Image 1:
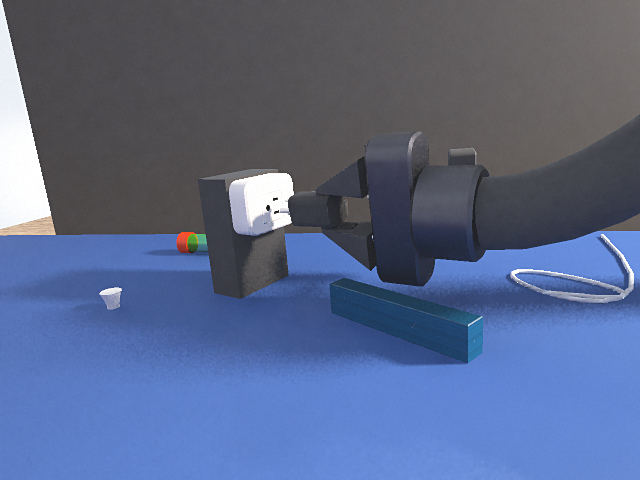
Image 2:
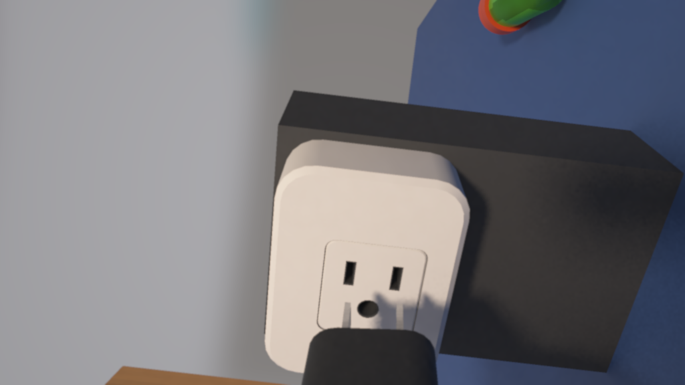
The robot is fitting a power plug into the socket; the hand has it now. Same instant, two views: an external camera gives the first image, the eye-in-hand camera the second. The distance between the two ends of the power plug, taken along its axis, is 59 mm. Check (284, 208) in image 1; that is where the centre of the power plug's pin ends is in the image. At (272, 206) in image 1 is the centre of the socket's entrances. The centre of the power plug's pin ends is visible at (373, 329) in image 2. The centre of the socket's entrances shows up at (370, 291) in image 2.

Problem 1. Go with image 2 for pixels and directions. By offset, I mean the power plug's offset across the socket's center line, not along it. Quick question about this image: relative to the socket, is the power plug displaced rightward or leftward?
It's displaced rightward.
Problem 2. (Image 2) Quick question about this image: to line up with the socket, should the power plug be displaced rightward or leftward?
It should be displaced leftward.
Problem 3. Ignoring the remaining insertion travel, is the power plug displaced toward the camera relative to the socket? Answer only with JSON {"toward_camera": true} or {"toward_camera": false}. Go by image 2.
{"toward_camera": false}
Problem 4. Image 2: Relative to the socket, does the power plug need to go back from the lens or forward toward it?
Forward toward the lens, 1 mm.
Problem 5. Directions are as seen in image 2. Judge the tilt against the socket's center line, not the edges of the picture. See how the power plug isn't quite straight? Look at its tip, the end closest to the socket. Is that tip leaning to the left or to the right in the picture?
Right
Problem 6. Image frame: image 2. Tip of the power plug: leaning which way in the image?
Right
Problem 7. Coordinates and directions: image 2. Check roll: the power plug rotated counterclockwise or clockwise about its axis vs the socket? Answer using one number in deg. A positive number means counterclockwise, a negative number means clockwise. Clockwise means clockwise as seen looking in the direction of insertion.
+7
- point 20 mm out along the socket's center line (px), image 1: (288, 207)
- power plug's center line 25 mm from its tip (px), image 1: (305, 208)
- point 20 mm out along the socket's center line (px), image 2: (370, 338)
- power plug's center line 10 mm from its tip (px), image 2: (372, 356)
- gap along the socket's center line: 1.6 cm
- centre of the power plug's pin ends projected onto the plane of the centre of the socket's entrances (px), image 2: (373, 293)
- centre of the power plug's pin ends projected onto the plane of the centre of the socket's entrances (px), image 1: (272, 207)
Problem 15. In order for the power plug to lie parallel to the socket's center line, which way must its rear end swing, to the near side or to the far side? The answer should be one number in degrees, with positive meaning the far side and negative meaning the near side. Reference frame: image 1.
+1
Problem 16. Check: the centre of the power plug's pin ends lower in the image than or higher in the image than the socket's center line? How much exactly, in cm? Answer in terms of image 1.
0.1 cm lower
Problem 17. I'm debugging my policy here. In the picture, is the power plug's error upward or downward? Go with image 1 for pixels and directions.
Downward
